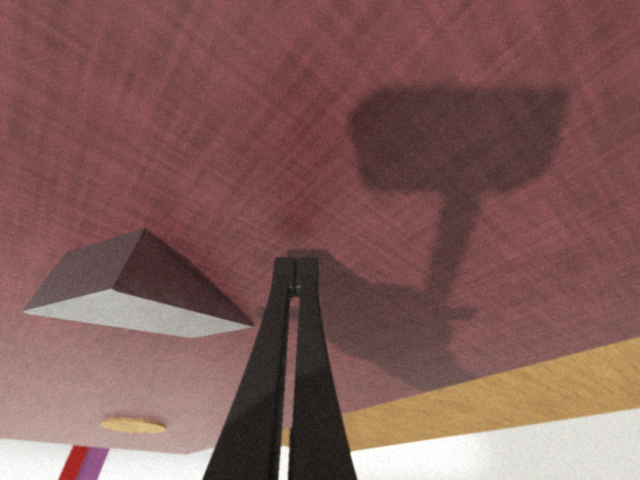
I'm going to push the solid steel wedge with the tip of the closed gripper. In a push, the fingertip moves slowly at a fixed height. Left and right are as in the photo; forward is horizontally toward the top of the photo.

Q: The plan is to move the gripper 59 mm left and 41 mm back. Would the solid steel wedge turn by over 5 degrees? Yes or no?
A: Yes

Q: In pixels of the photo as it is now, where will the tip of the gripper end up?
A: (194, 308)

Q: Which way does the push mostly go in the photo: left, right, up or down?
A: left

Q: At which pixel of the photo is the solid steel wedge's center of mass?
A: (150, 298)
